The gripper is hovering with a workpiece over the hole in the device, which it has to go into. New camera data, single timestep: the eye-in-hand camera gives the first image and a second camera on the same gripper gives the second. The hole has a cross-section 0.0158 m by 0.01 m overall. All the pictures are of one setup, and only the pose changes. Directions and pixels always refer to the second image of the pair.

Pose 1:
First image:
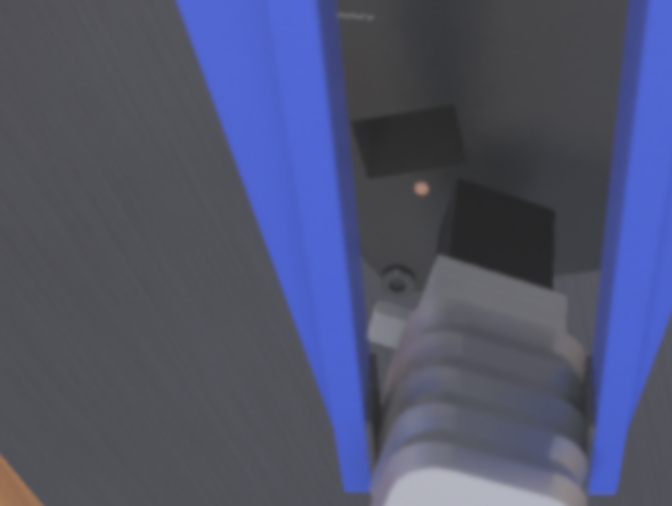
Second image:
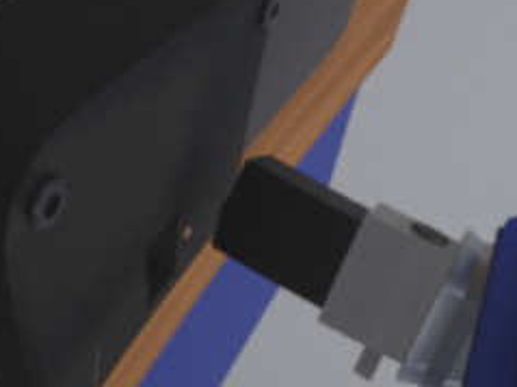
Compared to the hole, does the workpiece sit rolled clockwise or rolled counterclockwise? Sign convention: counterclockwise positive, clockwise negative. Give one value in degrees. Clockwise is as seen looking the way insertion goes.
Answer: -29

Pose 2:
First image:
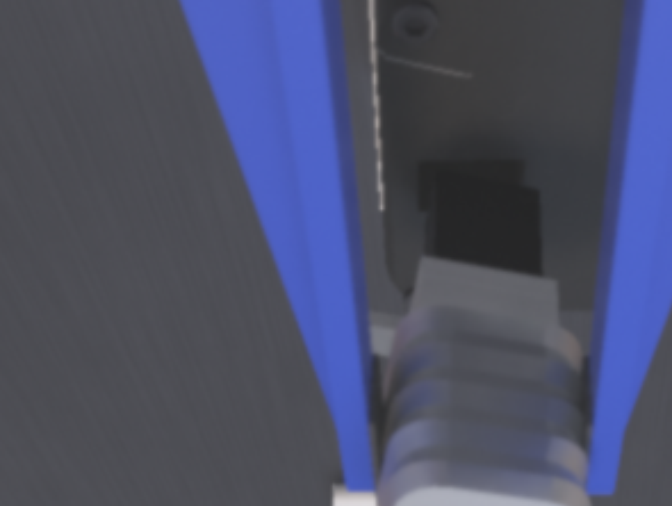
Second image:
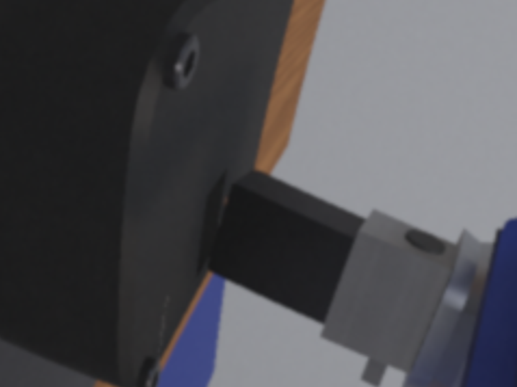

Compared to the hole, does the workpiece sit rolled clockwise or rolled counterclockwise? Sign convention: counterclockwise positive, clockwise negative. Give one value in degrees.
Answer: -11

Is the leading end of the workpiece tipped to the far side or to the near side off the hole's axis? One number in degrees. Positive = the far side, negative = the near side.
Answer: +4
